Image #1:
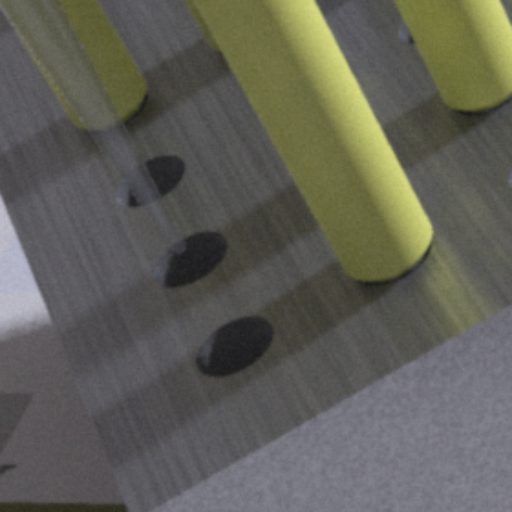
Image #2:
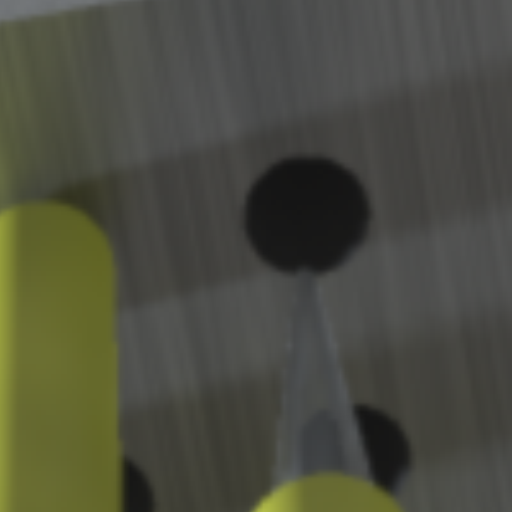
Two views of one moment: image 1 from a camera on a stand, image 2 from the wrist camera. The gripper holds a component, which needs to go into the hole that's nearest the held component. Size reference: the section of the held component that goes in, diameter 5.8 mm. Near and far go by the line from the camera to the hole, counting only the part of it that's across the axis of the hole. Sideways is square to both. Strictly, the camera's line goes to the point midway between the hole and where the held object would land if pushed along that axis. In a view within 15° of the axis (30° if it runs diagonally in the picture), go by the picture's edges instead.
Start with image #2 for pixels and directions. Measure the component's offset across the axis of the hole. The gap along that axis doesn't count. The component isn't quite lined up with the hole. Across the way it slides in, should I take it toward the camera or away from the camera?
away
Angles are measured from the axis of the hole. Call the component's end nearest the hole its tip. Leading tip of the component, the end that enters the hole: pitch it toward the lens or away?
Toward the lens
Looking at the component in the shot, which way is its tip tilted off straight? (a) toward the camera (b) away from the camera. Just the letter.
b
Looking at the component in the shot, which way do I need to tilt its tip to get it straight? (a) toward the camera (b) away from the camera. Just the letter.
a
